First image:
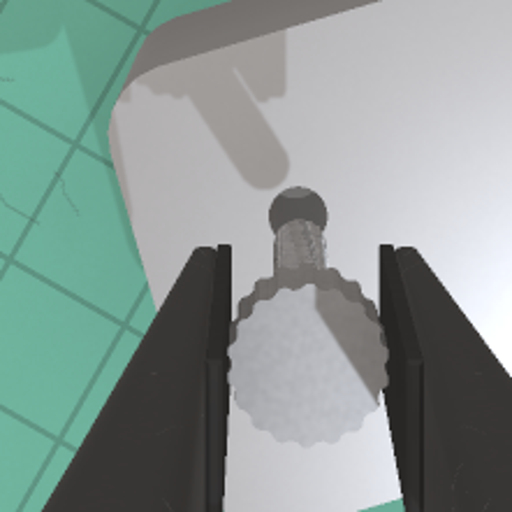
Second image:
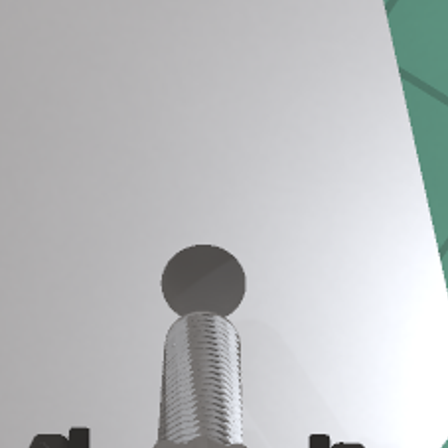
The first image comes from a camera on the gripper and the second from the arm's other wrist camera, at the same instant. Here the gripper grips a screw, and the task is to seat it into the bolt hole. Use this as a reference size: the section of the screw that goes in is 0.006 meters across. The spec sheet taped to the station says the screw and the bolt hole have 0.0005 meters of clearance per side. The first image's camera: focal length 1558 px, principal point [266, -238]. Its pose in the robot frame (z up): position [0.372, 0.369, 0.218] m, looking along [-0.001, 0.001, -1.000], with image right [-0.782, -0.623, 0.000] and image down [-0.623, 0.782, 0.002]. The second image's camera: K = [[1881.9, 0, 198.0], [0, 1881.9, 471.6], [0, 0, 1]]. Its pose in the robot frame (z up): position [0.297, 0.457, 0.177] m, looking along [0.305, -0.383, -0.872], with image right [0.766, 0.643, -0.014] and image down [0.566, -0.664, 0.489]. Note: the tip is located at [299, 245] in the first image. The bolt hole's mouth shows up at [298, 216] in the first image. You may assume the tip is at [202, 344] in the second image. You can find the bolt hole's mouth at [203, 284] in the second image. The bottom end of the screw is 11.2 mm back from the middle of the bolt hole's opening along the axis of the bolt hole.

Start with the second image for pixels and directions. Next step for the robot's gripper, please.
It's lined up and straight, so slide it straight in.

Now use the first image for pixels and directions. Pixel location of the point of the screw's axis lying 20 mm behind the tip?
[304, 309]

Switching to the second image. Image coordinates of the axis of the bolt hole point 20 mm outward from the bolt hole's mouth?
[200, 395]

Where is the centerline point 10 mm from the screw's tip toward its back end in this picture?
[200, 403]

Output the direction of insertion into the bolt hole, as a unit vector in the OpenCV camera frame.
[0.01, -0.49, 0.87]

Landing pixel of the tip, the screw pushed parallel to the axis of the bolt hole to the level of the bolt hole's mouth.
[204, 285]

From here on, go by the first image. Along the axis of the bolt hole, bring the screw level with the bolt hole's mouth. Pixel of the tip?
[297, 215]
